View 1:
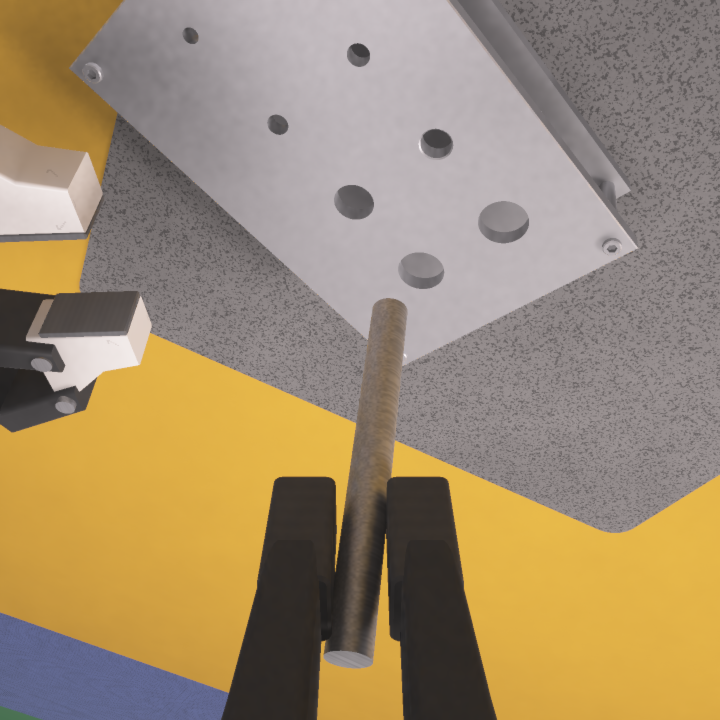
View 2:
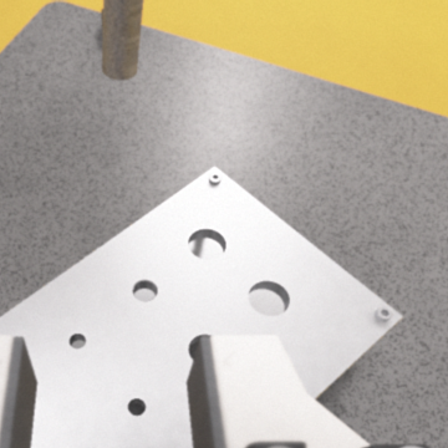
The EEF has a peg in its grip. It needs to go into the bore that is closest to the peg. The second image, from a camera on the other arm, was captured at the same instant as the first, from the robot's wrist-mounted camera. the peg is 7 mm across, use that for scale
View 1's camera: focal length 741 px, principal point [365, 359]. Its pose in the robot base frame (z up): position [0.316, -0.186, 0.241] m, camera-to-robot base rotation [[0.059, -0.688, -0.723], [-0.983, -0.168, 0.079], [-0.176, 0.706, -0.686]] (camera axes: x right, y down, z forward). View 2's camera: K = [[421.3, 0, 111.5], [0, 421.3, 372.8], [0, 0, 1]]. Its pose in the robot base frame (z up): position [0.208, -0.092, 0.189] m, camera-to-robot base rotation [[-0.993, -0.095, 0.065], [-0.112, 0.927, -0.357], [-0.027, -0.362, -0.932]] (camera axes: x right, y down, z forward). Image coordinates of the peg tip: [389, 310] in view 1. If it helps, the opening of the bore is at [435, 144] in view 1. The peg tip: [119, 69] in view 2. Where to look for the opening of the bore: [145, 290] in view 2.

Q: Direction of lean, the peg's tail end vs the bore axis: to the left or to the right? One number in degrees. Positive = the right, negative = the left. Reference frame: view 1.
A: 4
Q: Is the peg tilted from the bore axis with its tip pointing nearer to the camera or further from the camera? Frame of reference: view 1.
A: Nearer
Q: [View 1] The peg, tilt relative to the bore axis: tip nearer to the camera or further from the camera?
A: Nearer
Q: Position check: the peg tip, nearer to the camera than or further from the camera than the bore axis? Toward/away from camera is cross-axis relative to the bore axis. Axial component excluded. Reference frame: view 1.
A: Nearer
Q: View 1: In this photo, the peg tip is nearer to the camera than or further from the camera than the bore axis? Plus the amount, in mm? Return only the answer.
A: 8.6 mm nearer
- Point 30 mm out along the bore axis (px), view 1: [422, 204]
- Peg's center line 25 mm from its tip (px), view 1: [377, 412]
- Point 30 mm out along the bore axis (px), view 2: [149, 237]
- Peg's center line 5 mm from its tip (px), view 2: [121, 40]
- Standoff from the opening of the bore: 80.4 mm
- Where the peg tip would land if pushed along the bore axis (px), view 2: [121, 291]
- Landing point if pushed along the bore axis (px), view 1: [435, 115]
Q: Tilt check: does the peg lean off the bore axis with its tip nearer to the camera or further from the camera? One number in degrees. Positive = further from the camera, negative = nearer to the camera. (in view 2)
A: -4
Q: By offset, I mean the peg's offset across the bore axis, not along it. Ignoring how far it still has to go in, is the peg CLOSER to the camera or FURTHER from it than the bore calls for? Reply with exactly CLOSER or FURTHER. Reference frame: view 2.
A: CLOSER
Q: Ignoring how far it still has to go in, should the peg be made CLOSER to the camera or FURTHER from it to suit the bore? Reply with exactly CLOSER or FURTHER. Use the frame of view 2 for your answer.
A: FURTHER
